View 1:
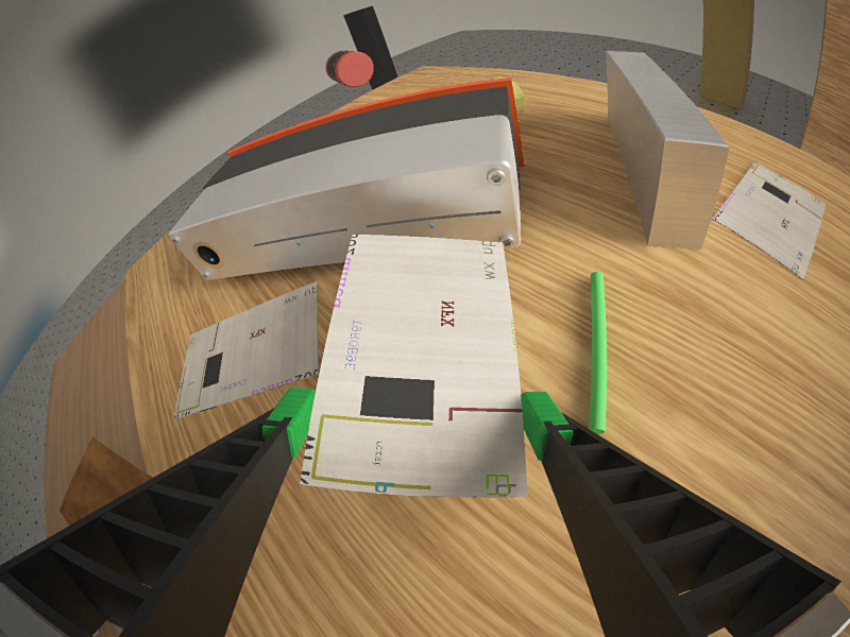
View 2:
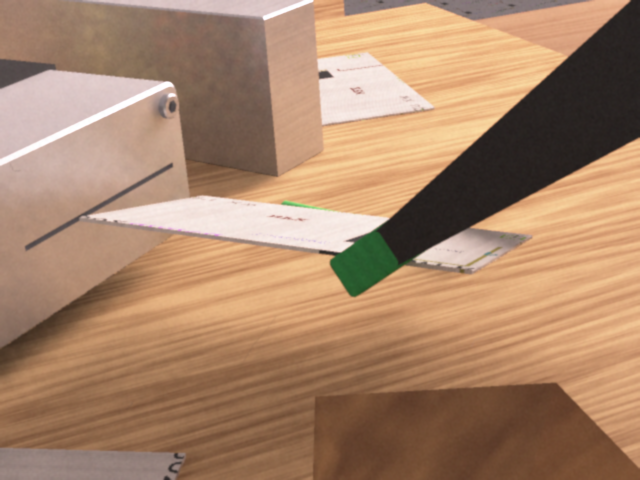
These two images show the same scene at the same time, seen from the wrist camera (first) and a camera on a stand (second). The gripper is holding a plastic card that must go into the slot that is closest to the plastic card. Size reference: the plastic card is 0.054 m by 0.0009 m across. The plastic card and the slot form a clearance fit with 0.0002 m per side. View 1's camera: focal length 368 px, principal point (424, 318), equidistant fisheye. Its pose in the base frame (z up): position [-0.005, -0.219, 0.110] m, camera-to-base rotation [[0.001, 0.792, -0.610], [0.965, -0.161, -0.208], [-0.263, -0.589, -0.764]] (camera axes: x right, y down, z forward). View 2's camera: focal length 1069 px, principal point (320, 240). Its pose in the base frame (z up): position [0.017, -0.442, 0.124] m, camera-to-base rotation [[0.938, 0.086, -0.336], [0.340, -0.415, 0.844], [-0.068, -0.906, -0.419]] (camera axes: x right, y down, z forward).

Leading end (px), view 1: (427, 238)
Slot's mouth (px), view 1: (429, 218)
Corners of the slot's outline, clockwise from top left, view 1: (366, 225), (498, 210), (498, 213), (367, 227)
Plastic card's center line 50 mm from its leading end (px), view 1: (420, 362)
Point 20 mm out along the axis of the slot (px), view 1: (420, 255)
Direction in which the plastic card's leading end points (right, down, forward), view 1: [0.04, -0.81, 0.59]
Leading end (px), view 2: (146, 207)
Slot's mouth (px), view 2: (105, 203)
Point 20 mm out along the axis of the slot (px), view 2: (172, 215)
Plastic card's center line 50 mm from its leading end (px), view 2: (343, 232)
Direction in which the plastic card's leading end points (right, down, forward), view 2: [-0.92, -0.12, 0.37]
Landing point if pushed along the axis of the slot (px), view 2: (108, 200)
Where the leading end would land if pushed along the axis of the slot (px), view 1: (432, 217)

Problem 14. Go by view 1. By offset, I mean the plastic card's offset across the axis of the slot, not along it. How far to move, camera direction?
1 mm away from the camera.

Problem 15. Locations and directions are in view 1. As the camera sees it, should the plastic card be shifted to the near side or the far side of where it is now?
the far side

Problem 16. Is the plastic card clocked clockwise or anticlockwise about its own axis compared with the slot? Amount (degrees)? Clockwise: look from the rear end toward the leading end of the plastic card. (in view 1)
Clockwise, 17 degrees

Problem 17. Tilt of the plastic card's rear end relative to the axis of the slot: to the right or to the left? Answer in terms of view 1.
Right

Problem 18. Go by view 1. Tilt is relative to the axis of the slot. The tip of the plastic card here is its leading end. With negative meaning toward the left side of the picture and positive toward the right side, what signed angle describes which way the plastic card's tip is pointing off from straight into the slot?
-6°

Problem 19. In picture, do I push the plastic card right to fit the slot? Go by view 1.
No

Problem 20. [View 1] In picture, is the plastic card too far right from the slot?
Yes

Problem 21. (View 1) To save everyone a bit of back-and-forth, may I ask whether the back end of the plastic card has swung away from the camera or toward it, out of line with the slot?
Toward

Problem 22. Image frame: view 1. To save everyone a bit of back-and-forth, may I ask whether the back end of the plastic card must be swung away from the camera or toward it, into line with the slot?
Away

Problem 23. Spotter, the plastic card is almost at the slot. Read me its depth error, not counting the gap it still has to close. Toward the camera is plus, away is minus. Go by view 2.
-1 mm

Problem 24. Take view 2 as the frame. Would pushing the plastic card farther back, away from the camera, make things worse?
Yes
